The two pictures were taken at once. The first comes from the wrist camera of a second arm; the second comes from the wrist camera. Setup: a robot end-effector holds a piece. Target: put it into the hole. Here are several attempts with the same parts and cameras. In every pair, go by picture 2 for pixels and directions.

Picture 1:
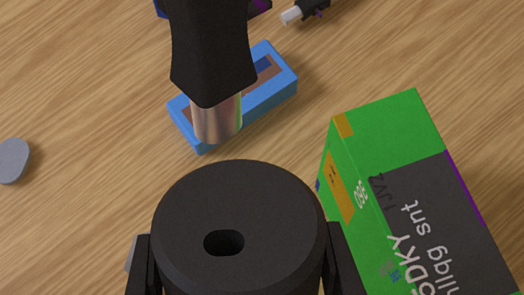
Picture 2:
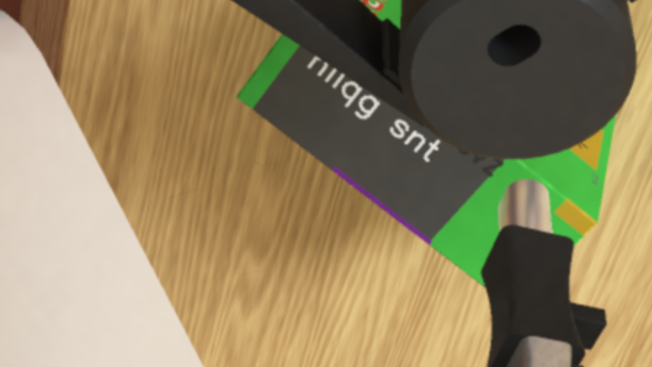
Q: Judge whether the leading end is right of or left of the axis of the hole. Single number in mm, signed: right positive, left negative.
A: 0

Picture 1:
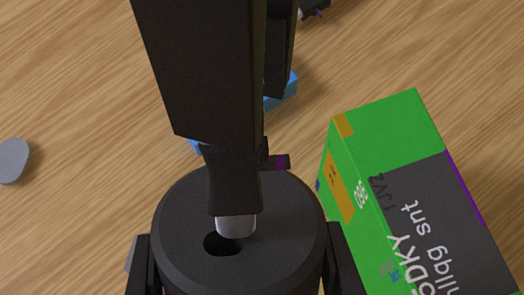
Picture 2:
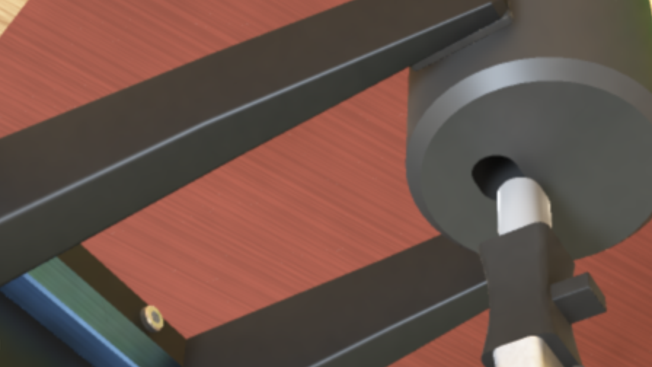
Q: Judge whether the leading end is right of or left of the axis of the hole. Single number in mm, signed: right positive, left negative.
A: 3
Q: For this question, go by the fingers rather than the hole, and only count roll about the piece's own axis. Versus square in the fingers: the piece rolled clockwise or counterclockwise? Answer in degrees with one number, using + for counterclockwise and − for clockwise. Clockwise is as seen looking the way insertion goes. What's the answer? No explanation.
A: 23

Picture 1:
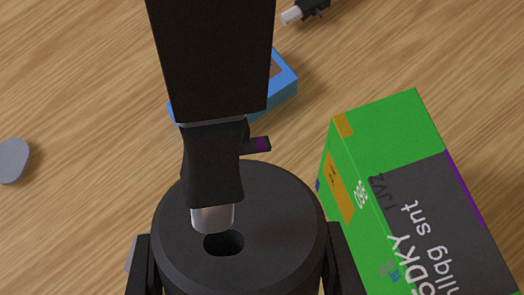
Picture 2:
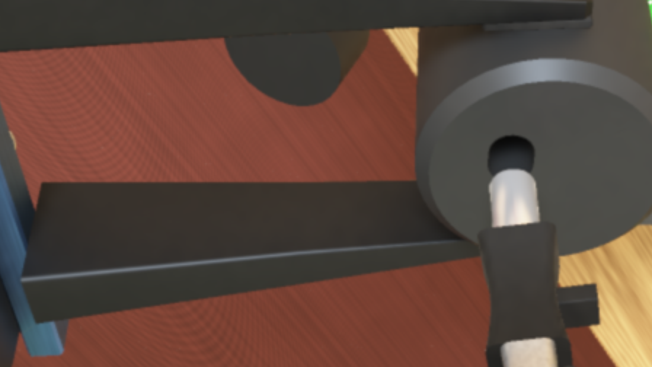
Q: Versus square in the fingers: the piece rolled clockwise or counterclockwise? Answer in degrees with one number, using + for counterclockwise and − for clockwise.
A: 3

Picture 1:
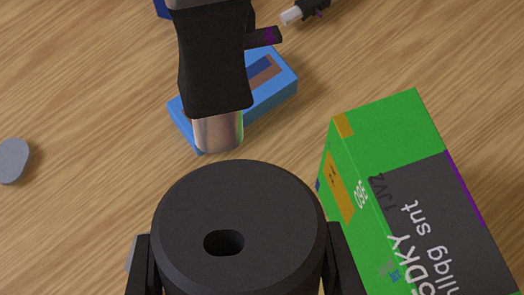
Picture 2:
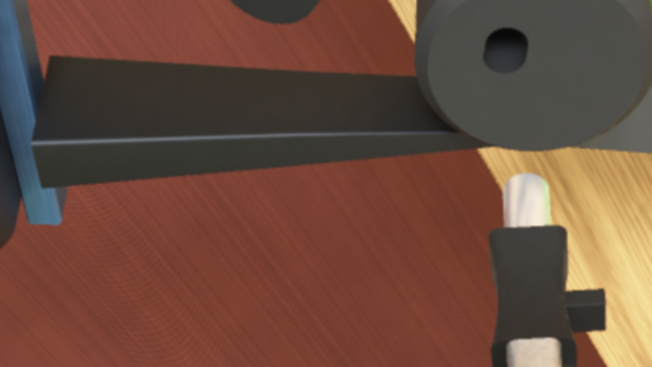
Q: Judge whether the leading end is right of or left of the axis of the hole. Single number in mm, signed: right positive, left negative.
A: 2

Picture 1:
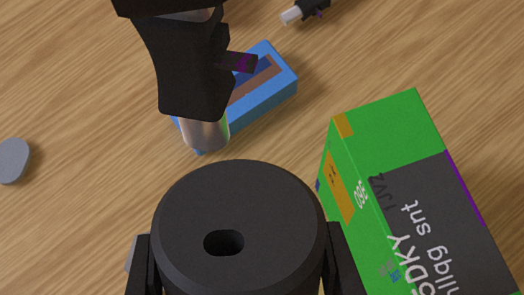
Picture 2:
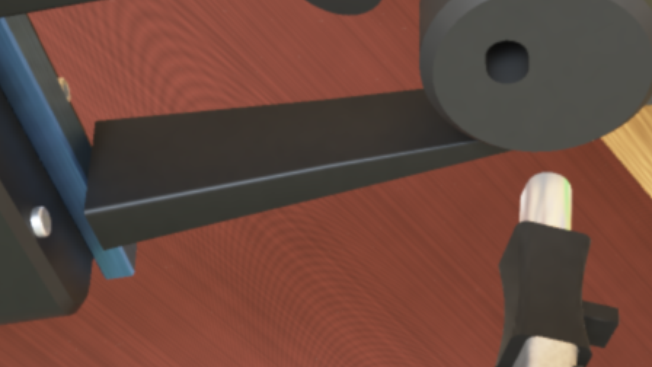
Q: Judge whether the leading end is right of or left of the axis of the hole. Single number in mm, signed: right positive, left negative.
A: 4

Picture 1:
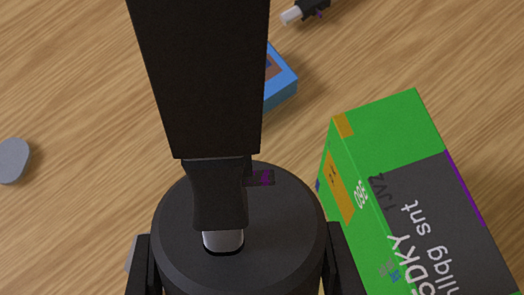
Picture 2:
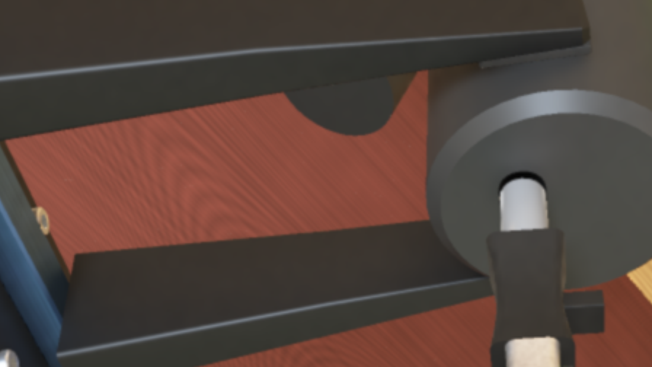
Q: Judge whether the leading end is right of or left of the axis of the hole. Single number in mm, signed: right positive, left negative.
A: 0
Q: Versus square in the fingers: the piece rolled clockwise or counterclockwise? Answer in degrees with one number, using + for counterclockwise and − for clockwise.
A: 0
